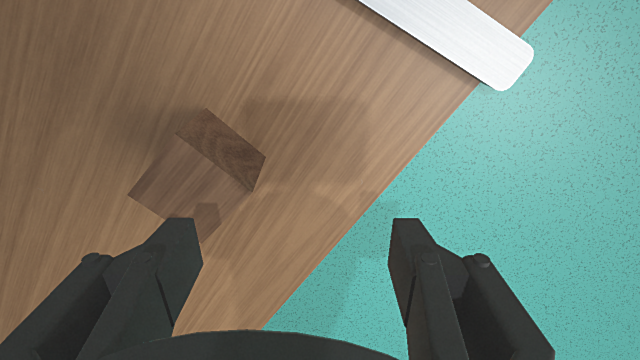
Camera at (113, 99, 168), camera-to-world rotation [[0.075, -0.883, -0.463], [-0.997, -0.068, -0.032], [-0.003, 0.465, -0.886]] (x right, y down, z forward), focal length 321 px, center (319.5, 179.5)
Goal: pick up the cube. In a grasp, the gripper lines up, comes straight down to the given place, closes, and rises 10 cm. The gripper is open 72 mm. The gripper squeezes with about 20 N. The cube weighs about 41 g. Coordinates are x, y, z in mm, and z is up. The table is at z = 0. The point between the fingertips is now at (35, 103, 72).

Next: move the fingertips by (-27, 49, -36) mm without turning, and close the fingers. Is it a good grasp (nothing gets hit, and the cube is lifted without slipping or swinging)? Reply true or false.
false

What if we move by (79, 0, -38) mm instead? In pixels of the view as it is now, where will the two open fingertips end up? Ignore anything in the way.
(212, 5) and (408, 5)

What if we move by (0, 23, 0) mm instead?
(136, 238) and (328, 239)
